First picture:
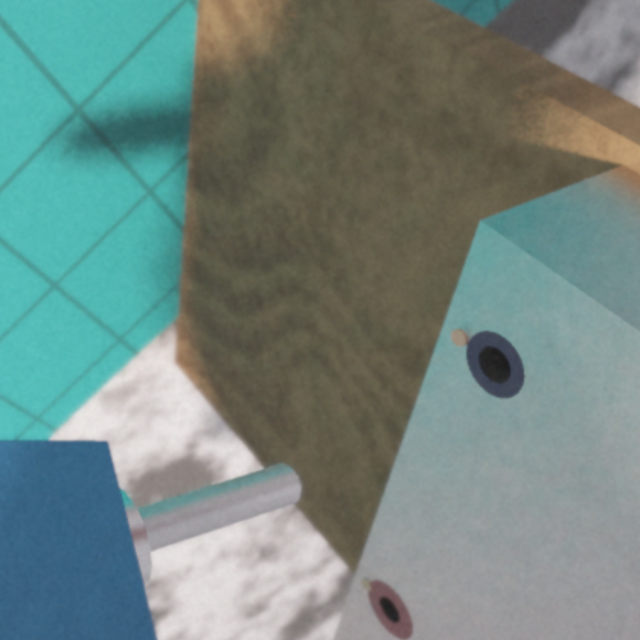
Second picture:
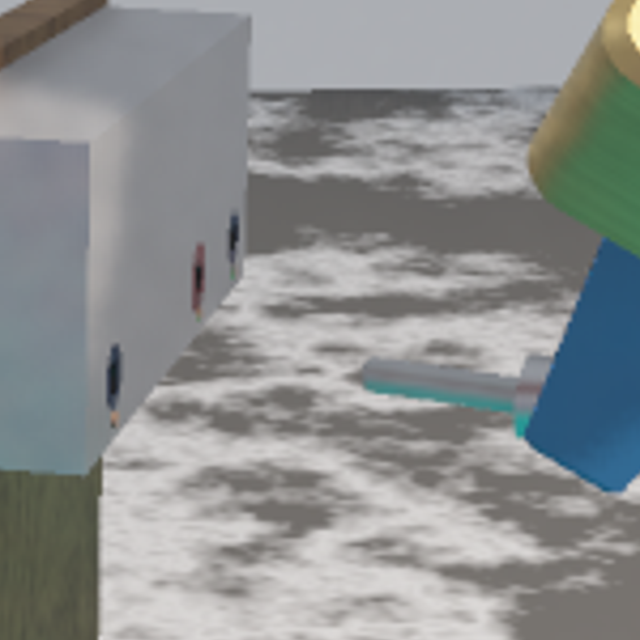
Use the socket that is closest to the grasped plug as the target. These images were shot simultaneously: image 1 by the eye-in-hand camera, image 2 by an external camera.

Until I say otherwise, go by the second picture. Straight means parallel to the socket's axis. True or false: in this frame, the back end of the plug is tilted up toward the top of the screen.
False

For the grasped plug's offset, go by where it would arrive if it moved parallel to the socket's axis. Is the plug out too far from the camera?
No

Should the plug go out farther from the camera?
Yes

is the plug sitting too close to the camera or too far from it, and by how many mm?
too close to the camera, 0.7 mm

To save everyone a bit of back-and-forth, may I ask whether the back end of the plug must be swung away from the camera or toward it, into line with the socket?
Away

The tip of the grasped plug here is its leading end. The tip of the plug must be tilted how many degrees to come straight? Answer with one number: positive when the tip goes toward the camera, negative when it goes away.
+8.1°

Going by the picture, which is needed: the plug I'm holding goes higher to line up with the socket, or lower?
lower

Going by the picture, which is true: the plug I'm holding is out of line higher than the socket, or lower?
higher

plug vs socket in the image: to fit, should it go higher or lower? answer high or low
low
